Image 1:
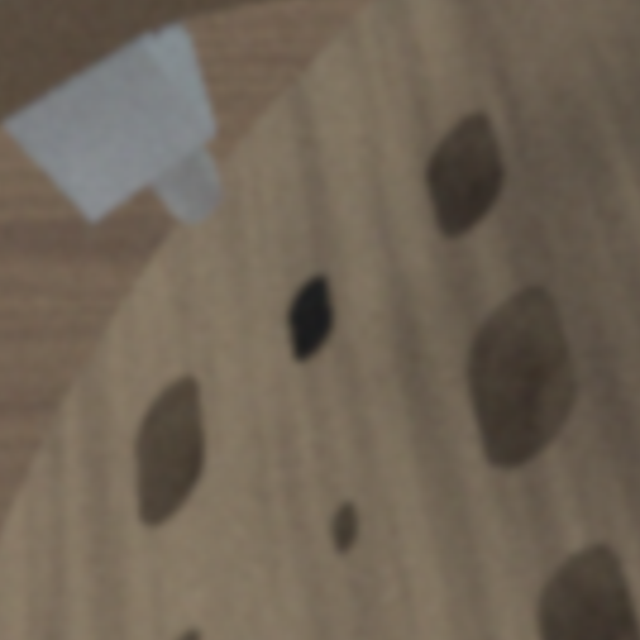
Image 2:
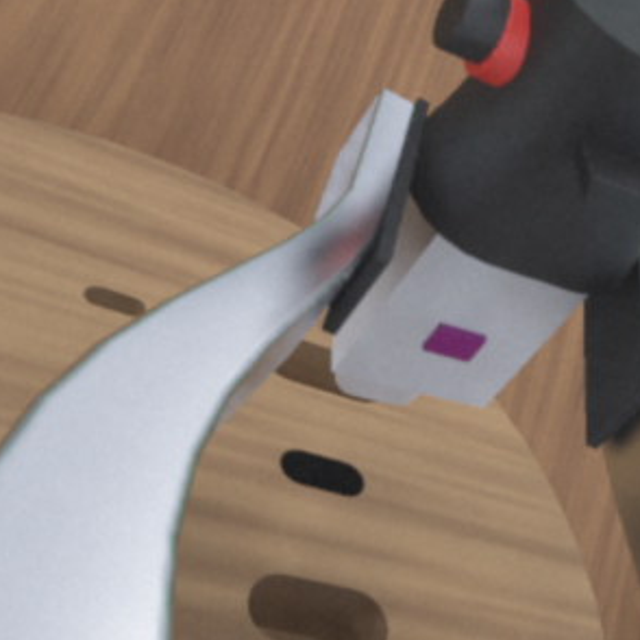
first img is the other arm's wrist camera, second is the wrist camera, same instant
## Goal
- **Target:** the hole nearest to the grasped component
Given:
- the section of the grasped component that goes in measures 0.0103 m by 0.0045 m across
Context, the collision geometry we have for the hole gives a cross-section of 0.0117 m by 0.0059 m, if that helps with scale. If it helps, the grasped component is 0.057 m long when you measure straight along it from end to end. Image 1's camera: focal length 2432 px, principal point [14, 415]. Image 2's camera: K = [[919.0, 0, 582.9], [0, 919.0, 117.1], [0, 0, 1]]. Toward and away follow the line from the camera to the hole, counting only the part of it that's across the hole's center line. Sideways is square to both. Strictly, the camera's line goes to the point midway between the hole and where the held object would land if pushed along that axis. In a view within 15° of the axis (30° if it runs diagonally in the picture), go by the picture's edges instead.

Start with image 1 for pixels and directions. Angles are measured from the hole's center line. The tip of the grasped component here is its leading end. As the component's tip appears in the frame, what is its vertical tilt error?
Tip tilted down
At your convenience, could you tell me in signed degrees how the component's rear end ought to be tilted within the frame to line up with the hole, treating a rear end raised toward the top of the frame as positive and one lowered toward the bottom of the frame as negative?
-12°
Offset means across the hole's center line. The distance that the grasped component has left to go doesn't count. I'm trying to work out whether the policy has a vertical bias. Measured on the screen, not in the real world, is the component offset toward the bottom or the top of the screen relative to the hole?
Top
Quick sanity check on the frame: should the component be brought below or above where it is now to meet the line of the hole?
Below
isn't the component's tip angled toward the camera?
no
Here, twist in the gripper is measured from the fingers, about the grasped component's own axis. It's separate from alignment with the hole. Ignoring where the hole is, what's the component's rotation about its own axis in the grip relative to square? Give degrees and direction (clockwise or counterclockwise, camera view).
11° counterclockwise
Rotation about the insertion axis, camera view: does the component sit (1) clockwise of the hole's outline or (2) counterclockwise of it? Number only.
2
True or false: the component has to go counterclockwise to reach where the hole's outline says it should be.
False.
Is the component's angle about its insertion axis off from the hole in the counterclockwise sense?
Yes.
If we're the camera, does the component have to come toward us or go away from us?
away from us
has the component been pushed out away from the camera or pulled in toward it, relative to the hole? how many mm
pulled in toward the camera, 5.1 mm
